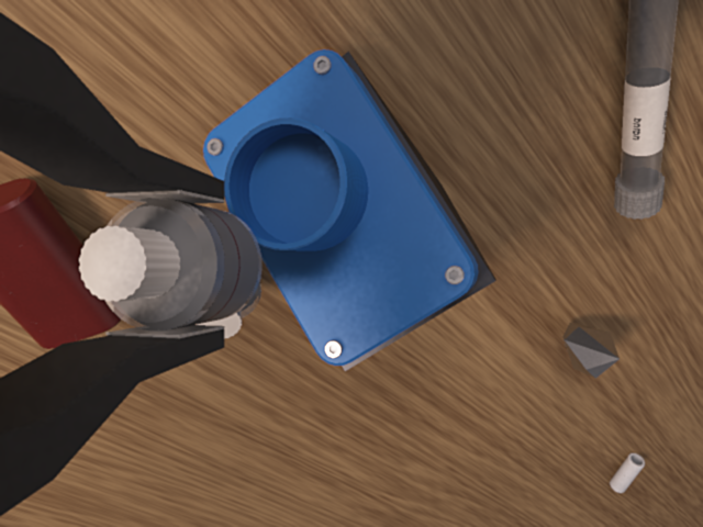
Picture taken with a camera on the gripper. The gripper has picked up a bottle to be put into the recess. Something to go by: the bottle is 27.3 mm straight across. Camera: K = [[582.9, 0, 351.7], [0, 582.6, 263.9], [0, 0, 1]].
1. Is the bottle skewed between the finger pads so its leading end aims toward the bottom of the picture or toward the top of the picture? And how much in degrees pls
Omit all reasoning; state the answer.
0.3° down
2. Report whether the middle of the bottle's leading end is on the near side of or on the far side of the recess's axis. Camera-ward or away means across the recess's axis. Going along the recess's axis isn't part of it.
far side
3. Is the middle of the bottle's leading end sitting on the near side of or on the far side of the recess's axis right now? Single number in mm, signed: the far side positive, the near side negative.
16
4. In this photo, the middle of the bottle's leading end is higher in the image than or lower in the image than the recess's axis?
lower
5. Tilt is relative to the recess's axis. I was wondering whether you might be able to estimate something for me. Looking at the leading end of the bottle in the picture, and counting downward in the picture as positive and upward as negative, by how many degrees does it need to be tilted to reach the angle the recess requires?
-1.6°
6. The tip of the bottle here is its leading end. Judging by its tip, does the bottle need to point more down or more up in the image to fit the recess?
up
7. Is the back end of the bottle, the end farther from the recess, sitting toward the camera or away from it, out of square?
Toward the camera
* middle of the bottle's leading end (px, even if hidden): (213, 264)
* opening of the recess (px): (283, 183)
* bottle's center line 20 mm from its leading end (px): (170, 264)
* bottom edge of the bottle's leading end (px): (207, 311)
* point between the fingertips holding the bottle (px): (191, 264)
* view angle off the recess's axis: 23.6°
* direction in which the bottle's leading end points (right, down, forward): [0.22, 0.01, 0.98]
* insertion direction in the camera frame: [0.27, -0.02, 0.96]
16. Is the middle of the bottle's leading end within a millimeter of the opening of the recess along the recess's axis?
yes
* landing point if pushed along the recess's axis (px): (214, 264)
